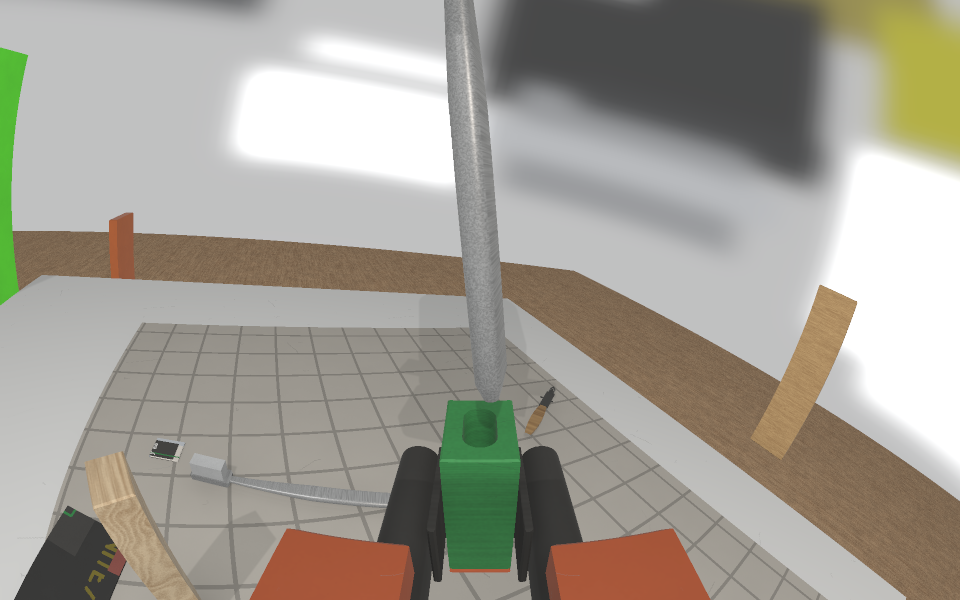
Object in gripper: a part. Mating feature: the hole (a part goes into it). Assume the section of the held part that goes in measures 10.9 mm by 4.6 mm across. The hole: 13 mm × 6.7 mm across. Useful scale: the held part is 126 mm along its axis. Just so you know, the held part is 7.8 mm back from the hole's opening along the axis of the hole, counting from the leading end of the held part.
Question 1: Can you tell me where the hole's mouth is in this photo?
(480, 426)

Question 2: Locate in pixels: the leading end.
(493, 393)

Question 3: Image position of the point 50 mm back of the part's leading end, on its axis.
(468, 105)

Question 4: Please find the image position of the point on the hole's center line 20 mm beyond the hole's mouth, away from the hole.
(480, 332)

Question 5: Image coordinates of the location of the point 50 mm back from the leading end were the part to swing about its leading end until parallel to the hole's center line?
(495, 104)

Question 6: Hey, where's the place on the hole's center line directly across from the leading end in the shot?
(480, 393)

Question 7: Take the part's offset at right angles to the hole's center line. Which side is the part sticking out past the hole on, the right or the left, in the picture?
right

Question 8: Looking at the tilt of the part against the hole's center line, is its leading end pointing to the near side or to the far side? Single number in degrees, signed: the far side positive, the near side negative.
0

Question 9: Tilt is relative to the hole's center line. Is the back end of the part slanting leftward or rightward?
It slants leftward.

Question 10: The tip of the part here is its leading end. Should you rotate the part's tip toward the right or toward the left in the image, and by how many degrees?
Toward the left, 5°

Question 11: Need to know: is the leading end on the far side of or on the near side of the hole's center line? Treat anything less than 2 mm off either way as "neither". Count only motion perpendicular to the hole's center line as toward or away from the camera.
neither

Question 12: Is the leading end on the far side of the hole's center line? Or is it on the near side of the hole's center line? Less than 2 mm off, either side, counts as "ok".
ok

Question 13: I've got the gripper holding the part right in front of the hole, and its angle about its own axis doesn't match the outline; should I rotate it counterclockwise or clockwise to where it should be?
Rotate it 12° counterclockwise.

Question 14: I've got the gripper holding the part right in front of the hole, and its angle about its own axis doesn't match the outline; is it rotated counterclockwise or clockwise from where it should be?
It's rotated 12° clockwise from where it should be.

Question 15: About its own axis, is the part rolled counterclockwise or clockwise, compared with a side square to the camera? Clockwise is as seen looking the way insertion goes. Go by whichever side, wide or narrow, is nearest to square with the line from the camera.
clockwise

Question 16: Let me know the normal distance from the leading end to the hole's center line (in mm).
2 mm
